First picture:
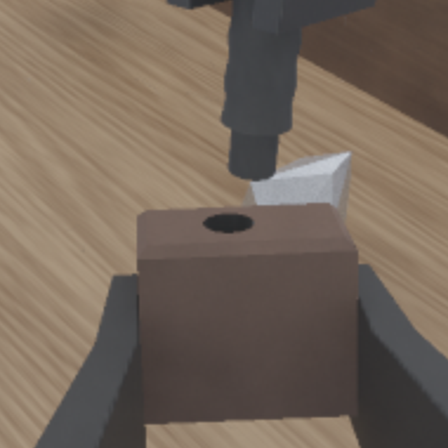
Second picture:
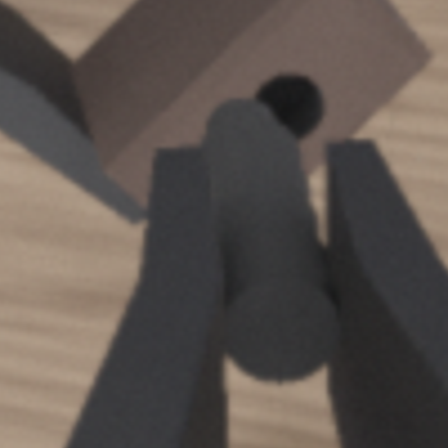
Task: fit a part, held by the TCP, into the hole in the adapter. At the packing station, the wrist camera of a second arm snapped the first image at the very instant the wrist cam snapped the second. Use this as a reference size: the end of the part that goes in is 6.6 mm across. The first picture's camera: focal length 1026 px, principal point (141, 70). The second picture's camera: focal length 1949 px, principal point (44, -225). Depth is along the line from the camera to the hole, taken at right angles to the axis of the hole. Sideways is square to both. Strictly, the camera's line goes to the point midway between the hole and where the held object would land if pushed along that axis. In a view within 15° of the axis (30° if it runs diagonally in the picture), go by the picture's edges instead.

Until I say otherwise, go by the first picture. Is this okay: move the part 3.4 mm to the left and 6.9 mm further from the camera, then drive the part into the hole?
Not yet. Swing the part's tail end 6 degrees to the left and 4 degrees further from the camera, pivoting on its tip. Then make that move, and guide it straight in.
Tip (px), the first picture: (251, 171)
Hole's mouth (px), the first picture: (228, 222)
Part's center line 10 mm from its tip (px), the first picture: (258, 103)
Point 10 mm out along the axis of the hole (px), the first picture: (226, 157)
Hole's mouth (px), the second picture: (287, 108)
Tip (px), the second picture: (240, 128)
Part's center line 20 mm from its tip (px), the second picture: (262, 238)
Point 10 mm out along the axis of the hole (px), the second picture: (313, 154)
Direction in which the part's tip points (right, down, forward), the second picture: [0.01, -0.27, 0.96]
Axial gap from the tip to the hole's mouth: 10.3 mm
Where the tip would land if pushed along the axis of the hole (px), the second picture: (217, 82)
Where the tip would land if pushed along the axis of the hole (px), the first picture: (252, 241)
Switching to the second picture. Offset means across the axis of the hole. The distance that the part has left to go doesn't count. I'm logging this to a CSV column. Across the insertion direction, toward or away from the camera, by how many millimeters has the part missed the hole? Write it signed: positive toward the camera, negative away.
6.0
